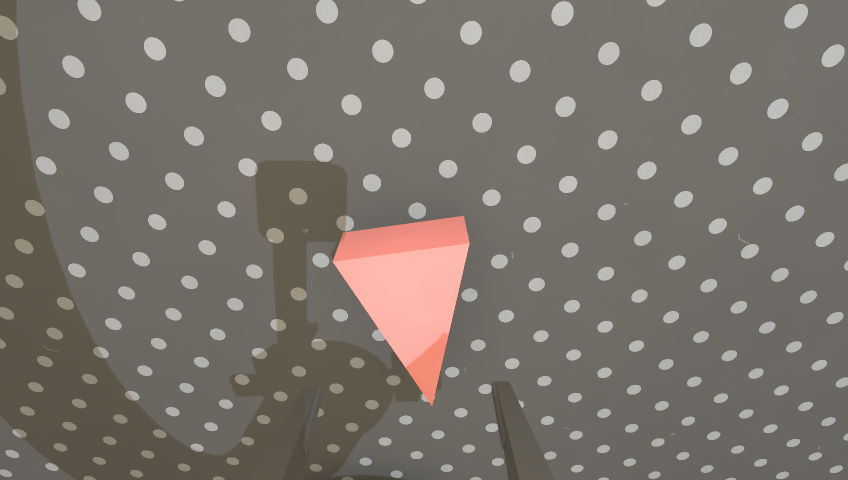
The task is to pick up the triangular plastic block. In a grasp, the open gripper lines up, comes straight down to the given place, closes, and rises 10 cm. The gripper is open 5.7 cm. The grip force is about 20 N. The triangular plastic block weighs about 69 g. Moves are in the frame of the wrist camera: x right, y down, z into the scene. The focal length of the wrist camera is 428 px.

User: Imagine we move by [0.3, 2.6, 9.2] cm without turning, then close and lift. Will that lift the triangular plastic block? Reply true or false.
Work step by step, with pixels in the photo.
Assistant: Open fingertips: [366, 379] and [469, 376]
Their height above the table: 1.4 cm
Way in: clear.
The fingers overlap it by 1.4 cm from their tips.
Width at the pads: 0.5 cm
Once gripped, the pads press on it about 15° from head-on.
Weight: about 69 g
Center of mass: [413, 294], 5.6 cm horizontally from the middle of where it's gripped
The pads can hold that.
Answer: true
